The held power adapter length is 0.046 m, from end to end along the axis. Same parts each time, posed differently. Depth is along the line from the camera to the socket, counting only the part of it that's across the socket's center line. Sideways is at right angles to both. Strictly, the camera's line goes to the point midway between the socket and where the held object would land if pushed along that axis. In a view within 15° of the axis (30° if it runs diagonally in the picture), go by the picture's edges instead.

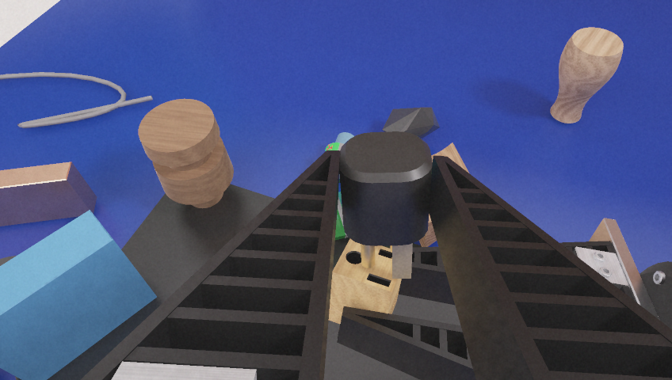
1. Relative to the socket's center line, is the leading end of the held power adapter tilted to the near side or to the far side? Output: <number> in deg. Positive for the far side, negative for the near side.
0
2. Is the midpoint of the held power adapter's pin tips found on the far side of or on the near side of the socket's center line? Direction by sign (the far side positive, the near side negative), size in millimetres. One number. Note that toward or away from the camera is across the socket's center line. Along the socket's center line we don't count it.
-1.0
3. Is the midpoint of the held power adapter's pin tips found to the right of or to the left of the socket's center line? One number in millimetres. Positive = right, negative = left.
5.2
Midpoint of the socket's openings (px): [370, 262]
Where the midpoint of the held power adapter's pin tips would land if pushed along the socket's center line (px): [384, 267]

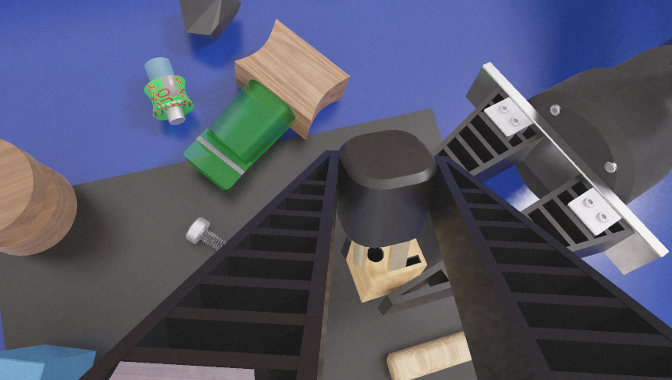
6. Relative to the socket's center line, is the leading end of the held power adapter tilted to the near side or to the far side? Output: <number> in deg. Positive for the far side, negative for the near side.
-17
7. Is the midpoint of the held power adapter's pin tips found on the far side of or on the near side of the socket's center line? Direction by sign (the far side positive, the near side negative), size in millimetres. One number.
-7.1
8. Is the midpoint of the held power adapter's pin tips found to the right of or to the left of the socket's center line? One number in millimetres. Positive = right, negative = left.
-3.4
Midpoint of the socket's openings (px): [390, 249]
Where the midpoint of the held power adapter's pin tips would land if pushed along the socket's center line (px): [373, 261]

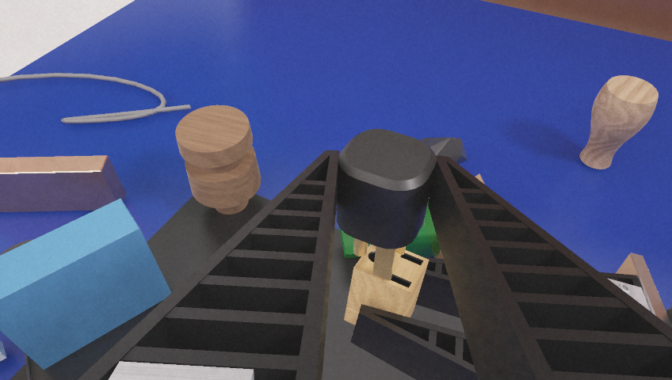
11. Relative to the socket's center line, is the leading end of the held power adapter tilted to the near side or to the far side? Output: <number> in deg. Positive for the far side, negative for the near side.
8
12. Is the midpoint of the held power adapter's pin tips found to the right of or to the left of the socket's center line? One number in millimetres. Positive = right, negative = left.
-6.1
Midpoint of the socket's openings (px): [392, 263]
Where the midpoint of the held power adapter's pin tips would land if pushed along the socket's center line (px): [374, 261]

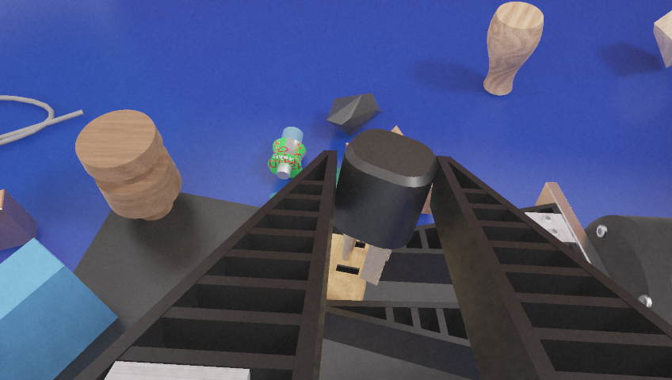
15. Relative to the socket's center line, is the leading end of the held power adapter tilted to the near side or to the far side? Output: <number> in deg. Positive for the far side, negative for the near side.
-3
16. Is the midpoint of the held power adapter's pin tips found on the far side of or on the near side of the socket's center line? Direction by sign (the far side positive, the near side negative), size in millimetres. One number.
-5.6
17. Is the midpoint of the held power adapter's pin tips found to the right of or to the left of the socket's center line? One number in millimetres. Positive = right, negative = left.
8.4
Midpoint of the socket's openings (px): [337, 253]
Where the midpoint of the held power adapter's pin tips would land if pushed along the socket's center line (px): [359, 267]

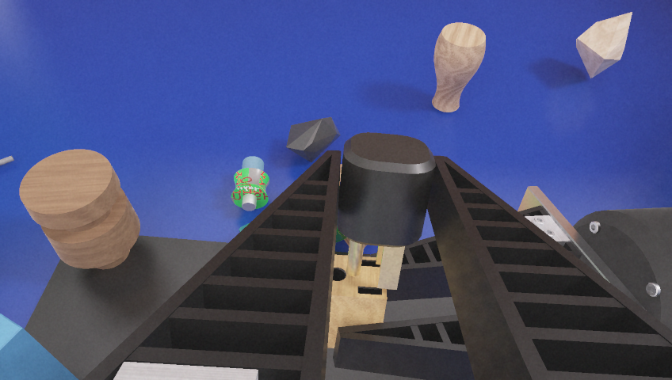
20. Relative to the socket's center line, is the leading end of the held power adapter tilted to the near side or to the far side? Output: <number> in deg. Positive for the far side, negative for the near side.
-8
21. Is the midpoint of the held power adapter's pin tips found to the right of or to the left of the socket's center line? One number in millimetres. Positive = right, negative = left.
5.3
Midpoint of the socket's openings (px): [354, 275]
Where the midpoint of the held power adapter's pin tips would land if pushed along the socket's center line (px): [370, 277]

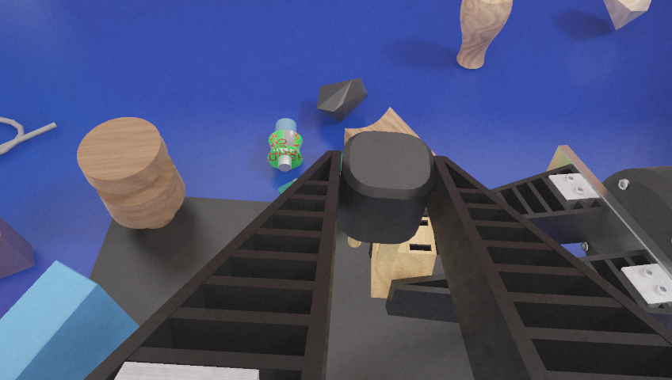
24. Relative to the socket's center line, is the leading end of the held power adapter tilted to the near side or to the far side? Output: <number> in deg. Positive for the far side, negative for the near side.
11
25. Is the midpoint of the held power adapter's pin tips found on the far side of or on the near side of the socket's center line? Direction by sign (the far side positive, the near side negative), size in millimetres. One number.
-9.1
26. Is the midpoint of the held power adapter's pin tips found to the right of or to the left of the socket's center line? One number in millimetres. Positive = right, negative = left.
-12.0
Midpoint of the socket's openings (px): [405, 233]
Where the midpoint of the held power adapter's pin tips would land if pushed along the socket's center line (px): [370, 246]

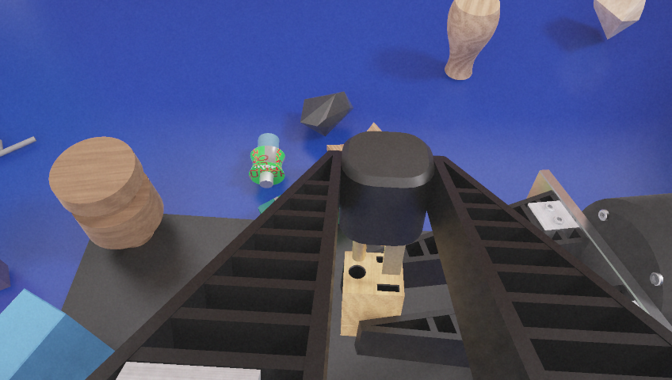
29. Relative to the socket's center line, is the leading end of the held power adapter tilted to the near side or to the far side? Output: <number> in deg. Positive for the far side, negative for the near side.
0
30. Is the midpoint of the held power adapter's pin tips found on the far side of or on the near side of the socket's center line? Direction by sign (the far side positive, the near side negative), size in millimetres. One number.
0.0
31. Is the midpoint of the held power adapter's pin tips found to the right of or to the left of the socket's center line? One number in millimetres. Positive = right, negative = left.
0.0
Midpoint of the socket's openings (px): [373, 272]
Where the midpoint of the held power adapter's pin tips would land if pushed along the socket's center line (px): [373, 272]

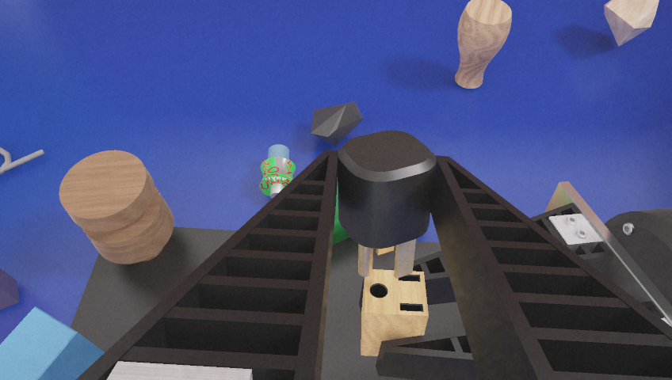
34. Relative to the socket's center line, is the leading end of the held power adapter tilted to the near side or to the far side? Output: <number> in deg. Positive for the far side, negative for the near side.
-6
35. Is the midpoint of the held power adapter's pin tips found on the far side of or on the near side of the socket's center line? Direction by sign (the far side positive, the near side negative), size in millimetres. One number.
1.6
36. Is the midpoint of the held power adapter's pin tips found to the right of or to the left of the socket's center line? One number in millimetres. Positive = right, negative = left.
-6.2
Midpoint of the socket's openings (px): [395, 291]
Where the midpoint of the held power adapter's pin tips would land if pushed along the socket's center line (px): [378, 284]
